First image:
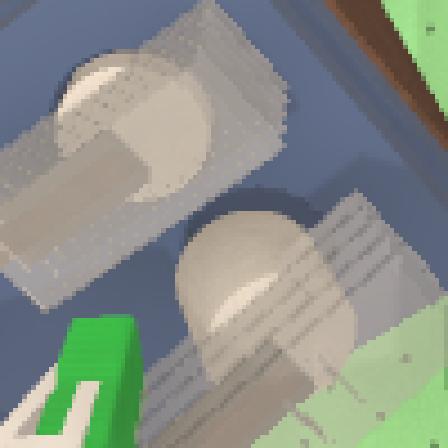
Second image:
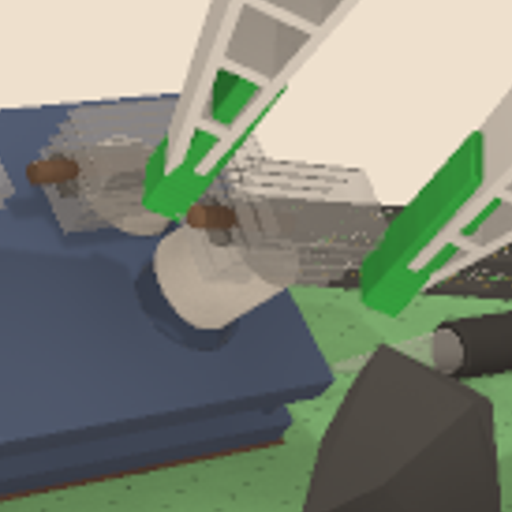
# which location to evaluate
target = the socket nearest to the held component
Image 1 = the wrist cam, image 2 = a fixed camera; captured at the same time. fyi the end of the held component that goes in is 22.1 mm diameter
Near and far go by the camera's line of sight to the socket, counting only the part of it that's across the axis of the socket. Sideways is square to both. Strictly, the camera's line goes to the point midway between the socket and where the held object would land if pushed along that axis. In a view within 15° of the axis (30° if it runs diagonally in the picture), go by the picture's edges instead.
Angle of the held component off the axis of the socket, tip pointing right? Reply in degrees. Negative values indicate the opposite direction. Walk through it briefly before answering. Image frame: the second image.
Tip at (189, 284)
30 mm back along its center line: (295, 218)
If it were straight, that would be at (260, 202)
The difference has a component of 37.0 px right
At about 4.95 px/mm, that's 37.0 / 4.95 = 7.5 mm
Its back end leans asin(7.5 / 30) = 14° that way, so its tip points left
So: -14
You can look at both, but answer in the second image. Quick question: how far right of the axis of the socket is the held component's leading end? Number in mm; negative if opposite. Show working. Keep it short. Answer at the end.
Tip at (189, 284), socket at (187, 300)
Gap along the axis ≈ 4.6 mm
Pushed straight in, it lands at (179, 296)
Its miss has a component of 8.9 px left
Scale that way ≈ 4.76 px/mm
Offset = 8.9 / 4.76 = 1.9 mm
So: -1.9
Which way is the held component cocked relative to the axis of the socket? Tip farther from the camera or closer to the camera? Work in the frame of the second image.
closer
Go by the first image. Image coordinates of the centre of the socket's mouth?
(259, 255)
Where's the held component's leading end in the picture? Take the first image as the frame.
(244, 270)
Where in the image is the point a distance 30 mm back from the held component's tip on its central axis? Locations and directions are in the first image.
(300, 378)
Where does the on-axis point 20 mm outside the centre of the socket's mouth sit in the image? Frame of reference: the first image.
(253, 332)
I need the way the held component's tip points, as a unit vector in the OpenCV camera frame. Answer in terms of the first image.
[-0.32, -0.41, 0.85]
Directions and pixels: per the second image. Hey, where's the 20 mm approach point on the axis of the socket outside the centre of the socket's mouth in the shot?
(233, 247)
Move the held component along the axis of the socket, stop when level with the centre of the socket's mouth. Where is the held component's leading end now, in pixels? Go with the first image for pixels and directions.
(246, 254)
